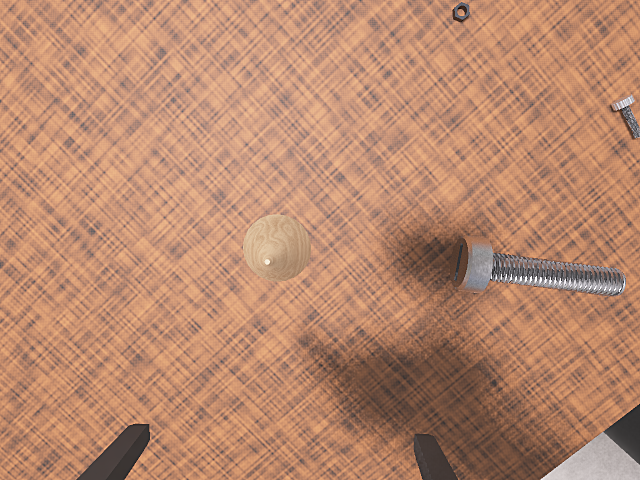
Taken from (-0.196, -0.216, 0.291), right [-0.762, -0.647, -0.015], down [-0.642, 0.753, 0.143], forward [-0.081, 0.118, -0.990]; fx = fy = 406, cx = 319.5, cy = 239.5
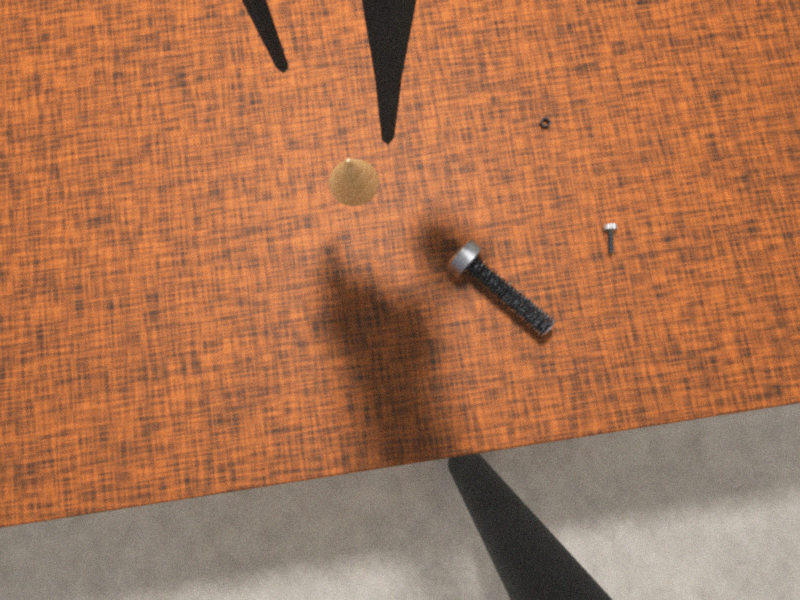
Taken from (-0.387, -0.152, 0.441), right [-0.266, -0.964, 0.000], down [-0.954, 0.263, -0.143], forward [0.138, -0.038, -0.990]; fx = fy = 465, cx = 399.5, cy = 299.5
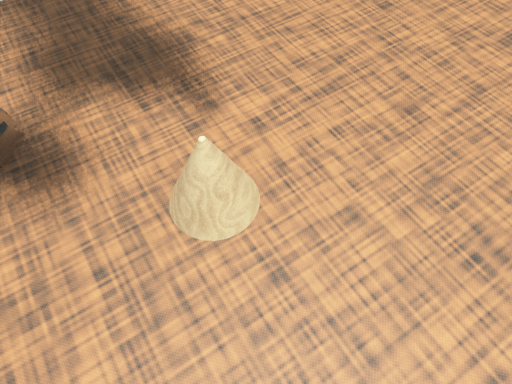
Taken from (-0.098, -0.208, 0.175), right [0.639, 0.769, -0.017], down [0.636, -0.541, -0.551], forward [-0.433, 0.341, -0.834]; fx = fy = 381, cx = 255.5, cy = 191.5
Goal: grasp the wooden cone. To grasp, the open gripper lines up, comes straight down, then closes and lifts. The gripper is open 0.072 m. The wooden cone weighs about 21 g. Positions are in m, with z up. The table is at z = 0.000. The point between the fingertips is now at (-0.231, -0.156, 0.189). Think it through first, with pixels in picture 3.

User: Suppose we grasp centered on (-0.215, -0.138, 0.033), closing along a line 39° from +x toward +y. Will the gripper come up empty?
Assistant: Open fingertips: (152, 116) and (289, 135)
Their height above the table: 0.033 m
Way in: clear.
Between the pads: nothing. They close 0.012 m to the side of it.
Answer: Yes
